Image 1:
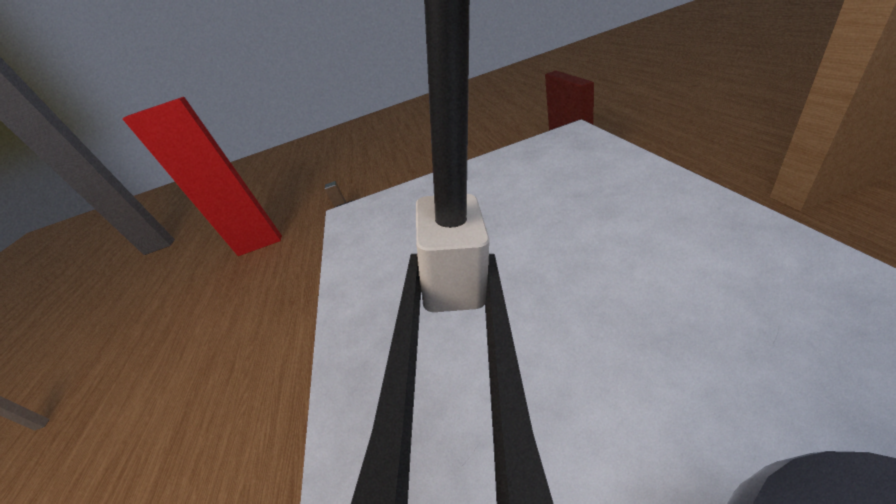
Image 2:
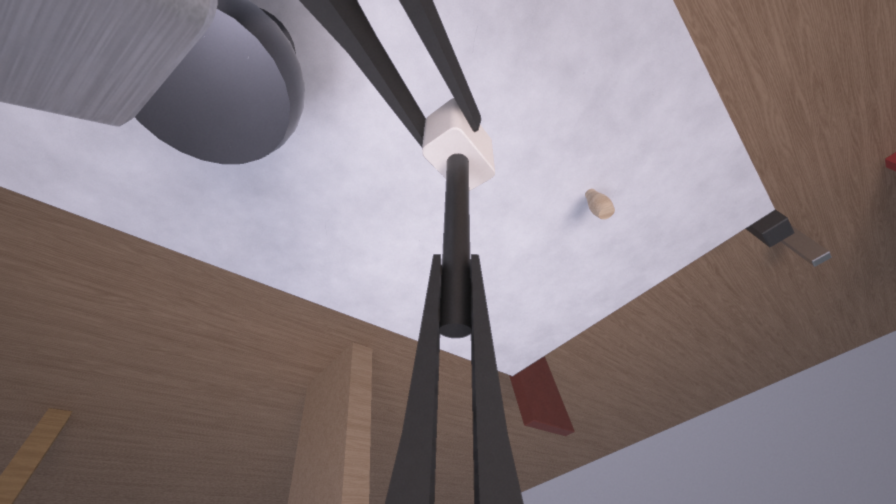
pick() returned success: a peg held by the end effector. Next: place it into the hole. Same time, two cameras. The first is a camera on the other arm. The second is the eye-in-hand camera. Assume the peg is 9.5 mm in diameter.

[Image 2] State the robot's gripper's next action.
It's lined up and straight, so slide it straight in.
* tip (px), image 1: (450, 218)
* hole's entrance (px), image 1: (450, 219)
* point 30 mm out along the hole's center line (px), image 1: (448, 114)
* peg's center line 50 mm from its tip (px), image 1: (447, 15)
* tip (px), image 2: (457, 163)
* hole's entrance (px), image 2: (457, 162)
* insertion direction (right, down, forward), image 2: [0.02, -0.77, 0.63]
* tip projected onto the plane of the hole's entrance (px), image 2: (457, 162)
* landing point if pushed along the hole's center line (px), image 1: (450, 219)
